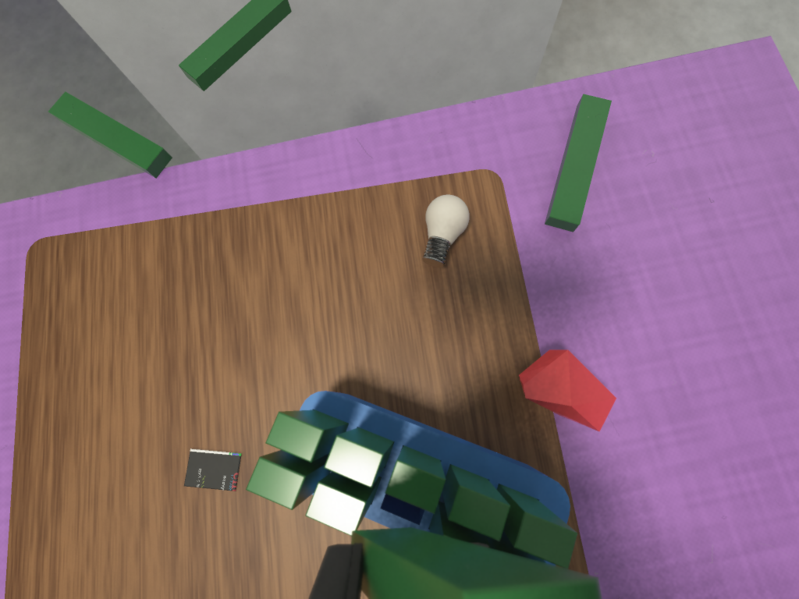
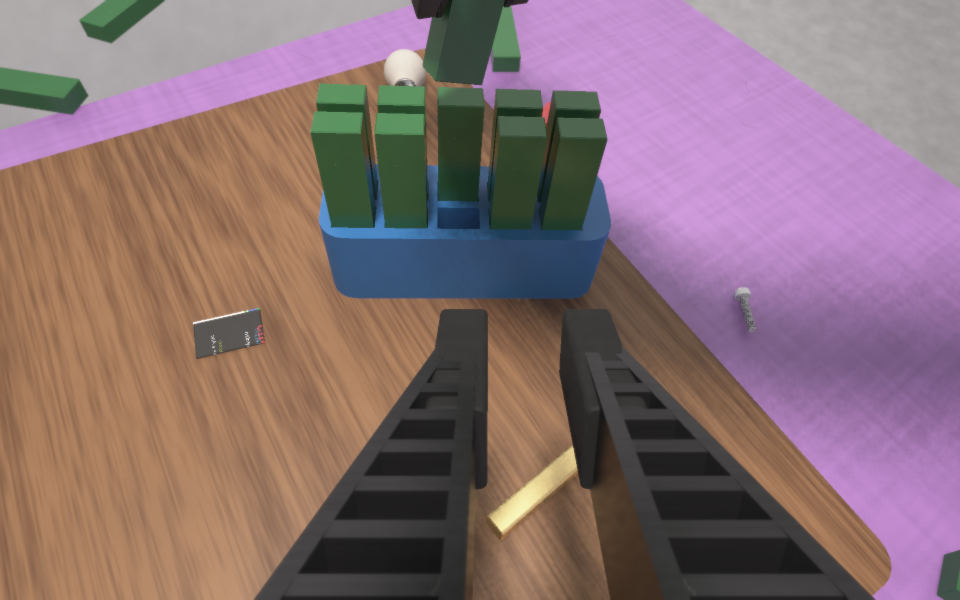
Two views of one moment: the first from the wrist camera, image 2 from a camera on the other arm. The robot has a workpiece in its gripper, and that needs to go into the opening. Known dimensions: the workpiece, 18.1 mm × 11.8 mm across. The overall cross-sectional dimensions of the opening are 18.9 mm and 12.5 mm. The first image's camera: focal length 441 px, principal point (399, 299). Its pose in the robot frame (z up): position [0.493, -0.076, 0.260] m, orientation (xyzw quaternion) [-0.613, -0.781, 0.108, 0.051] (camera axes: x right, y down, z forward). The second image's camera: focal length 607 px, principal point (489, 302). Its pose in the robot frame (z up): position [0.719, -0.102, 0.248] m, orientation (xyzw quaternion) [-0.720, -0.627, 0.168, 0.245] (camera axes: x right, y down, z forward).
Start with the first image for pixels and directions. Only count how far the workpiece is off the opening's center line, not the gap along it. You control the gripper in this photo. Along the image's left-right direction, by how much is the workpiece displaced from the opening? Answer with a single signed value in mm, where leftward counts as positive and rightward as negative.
+3.6 mm
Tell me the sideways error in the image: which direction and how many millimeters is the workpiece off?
Left, 3.6 mm
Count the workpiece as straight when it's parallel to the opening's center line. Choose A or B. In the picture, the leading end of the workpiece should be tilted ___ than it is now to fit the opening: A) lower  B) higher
B
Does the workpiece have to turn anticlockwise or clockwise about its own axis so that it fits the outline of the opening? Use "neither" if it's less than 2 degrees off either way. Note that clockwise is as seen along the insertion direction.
clockwise
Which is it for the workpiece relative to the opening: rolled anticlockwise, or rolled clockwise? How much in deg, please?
22 degrees anticlockwise
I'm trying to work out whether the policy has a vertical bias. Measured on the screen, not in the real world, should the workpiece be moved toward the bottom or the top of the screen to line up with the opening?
Bottom
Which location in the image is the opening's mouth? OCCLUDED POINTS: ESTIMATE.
(404, 502)
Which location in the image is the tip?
(381, 551)
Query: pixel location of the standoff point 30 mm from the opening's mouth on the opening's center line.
(401, 519)
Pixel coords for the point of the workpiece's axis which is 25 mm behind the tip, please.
(403, 563)
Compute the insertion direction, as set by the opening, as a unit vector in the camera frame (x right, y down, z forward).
[0.05, 0.23, 0.97]
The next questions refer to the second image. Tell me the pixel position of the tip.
(452, 76)
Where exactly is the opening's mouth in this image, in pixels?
(458, 218)
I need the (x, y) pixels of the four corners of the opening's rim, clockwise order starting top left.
(437, 207), (479, 208), (480, 229), (437, 228)
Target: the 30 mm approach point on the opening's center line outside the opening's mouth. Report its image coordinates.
(460, 168)
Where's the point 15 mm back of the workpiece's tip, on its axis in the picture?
(462, 32)
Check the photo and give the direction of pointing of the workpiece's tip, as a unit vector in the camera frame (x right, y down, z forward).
[-0.26, 0.75, 0.61]
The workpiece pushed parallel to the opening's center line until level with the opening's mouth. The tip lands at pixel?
(449, 218)
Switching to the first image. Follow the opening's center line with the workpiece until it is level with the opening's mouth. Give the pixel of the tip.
(396, 499)
